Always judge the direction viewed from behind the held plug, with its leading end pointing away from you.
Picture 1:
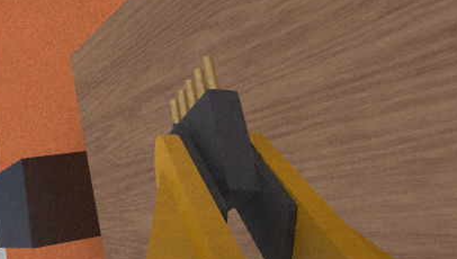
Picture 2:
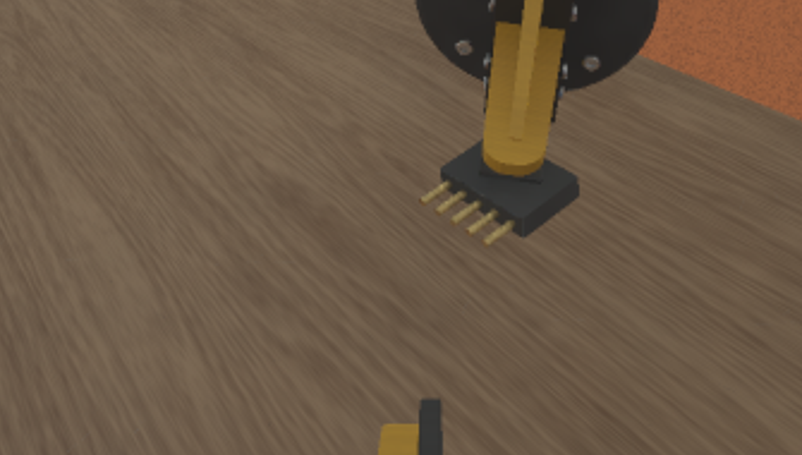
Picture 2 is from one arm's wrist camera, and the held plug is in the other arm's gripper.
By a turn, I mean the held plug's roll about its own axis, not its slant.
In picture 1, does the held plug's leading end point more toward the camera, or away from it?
Away
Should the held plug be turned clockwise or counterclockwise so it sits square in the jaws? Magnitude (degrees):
Counterclockwise, 9°
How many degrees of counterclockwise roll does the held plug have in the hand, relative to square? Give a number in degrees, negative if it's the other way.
-9
